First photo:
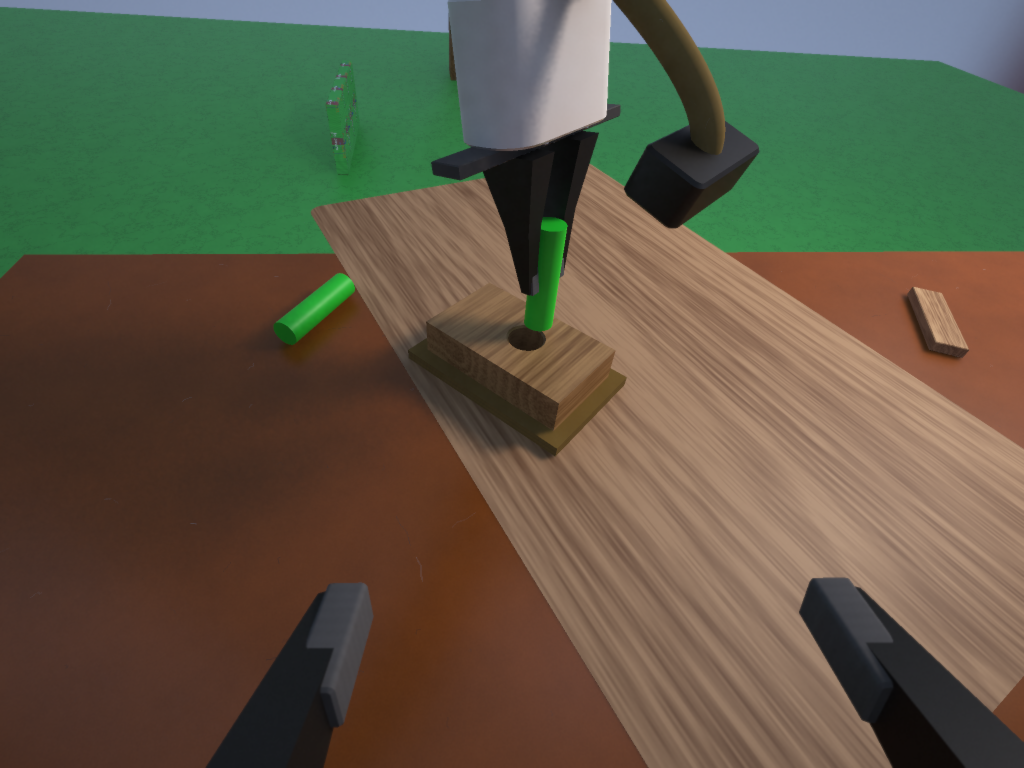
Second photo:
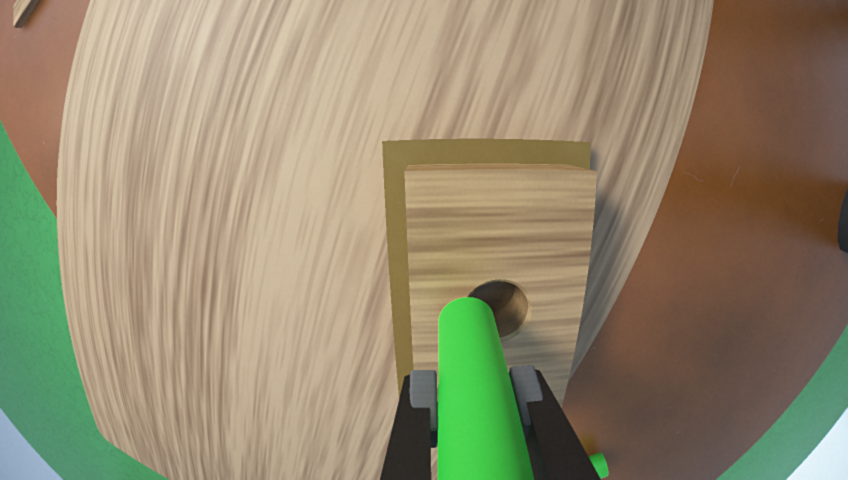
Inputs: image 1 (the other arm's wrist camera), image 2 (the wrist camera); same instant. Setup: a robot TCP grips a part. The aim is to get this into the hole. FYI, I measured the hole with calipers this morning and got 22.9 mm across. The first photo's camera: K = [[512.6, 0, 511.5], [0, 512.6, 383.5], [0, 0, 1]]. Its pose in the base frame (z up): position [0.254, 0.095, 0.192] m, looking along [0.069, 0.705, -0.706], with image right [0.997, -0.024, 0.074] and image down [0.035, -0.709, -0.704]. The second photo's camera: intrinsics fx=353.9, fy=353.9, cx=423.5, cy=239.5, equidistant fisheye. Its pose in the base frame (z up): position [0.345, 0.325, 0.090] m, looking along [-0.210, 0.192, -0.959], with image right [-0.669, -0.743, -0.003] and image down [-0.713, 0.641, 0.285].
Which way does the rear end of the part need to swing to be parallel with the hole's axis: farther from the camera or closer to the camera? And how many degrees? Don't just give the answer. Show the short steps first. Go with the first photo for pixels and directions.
Tip at (538, 322)
50 mm back along its center line: (547, 251)
If it were straight, that would be at (547, 253)
The difference has a component of 2.1 px farther from the camera
At about 0.9 px/mm, that's 2.1 / 0.9 = 2.3 mm
Its rear end leans asin(2.3 / 50) = 3° that way, so its tip points closer to the camera
=> 3 deg closer

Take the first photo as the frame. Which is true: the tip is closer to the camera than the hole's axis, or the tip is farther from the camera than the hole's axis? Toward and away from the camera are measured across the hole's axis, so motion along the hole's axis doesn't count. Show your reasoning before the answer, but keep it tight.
The first photo: tip at (538, 322), hole at (526, 337)
The second photo: tip at (466, 321), hole at (497, 312)
Let g be the gap along the axis, d the offset away from the first photo's camera, and s the offset to the right in the first photo
s ≈ 6.4 mm
In the first photo it looks 10.4 mm out along the axis: 0.77 g + 0.64 d - 0.01 s = 10.4
In the second photo it looks -10.6 mm across the axis (right is positive): -0.98 d - 0.19 s = -10.6
Solving: g = 5.6 mm, d = 9.6 mm
=> farther

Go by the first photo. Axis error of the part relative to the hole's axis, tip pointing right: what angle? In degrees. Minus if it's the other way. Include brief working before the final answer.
Tip at (538, 322)
50 mm back along its center line: (547, 251)
If it were straight, that would be at (547, 253)
The difference has a component of 0.7 px left
At about 1.74 px/mm, that's 0.7 / 1.74 = 0.4 mm
Its rear end leans asin(0.4 / 50) = 0° that way
=> 0

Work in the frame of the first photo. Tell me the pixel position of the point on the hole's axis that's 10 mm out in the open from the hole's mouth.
(527, 325)

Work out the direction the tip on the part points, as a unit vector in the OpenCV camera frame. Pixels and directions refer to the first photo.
[-0.07, 0.74, 0.67]

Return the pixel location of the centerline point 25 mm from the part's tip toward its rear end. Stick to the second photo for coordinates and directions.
(472, 369)

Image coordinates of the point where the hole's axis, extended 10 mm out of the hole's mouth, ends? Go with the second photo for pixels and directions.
(502, 327)

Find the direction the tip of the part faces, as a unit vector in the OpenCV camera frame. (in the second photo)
[0.04, -0.32, 0.95]

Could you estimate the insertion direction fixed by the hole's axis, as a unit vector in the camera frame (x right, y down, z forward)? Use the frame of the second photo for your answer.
[0.00, -0.28, 0.96]

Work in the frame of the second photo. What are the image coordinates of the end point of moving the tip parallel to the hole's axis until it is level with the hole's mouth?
(464, 313)

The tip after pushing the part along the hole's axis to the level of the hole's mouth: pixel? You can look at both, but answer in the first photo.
(537, 329)
